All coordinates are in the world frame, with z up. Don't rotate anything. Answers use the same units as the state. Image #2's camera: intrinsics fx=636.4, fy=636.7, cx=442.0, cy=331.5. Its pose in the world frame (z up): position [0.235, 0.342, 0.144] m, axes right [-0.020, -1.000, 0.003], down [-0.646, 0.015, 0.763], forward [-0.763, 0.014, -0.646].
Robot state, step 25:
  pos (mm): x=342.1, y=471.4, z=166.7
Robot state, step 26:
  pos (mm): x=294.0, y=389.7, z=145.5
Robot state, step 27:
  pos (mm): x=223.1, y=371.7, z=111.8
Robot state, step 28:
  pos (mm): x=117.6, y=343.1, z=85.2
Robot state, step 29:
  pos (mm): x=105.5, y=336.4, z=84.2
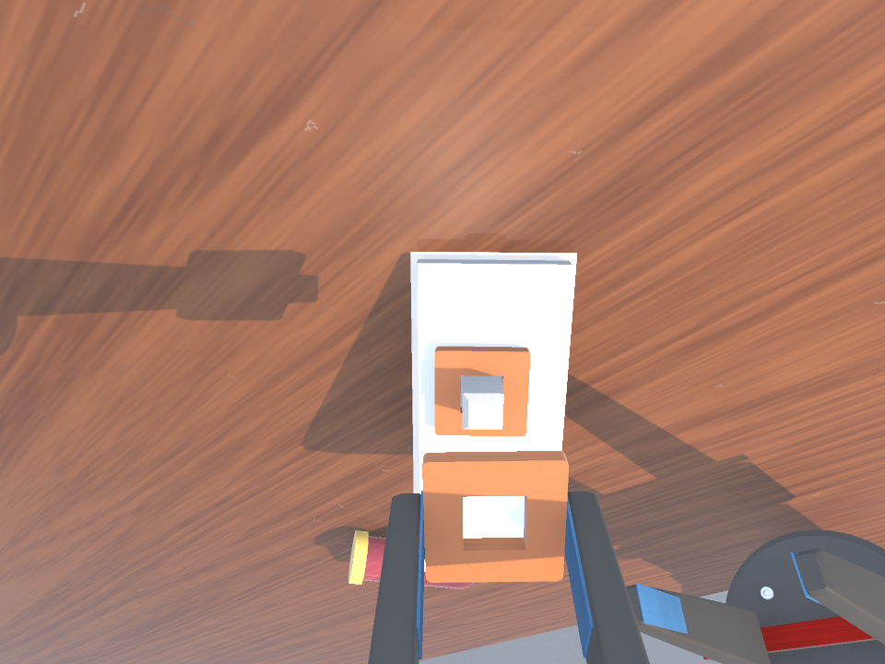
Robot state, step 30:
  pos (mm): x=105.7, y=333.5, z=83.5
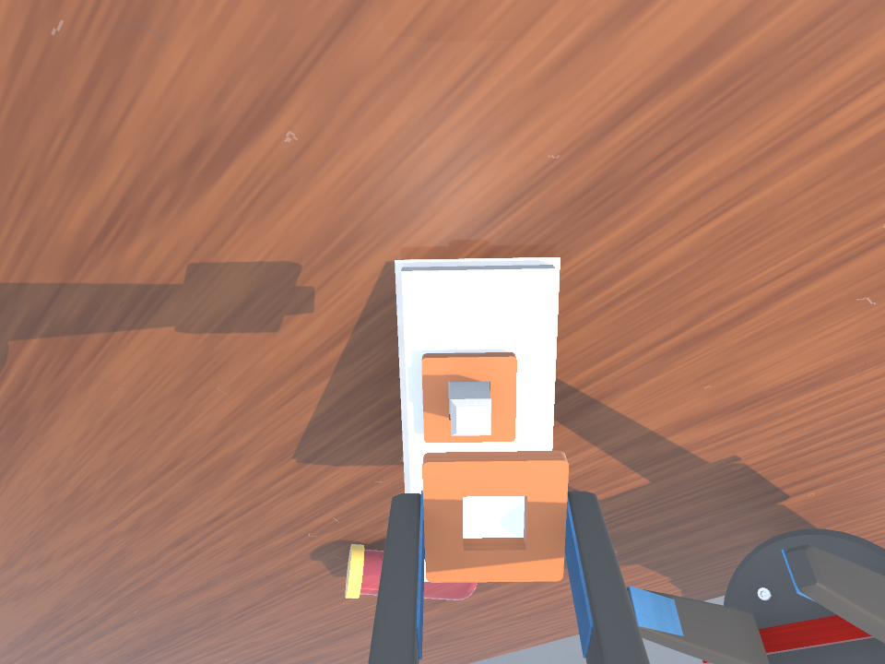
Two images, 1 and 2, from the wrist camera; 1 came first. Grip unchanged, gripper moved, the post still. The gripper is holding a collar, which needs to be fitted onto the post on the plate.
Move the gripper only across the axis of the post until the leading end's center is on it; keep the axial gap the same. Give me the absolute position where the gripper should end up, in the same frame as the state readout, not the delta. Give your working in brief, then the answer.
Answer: Now at x=105.7, y=333.5, z=83.5
Move by x=-4.2, y=3.0, z=2.5
x: 105.7 - 4.2 = 101.5
y: 333.5 + 3.0 = 336.5
z: 83.5 + 2.5 = 86.0
Answer: x=101.5, y=336.5, z=86.0
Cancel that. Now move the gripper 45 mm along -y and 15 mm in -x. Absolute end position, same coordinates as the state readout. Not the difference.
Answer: x=90.7, y=288.5, z=83.5
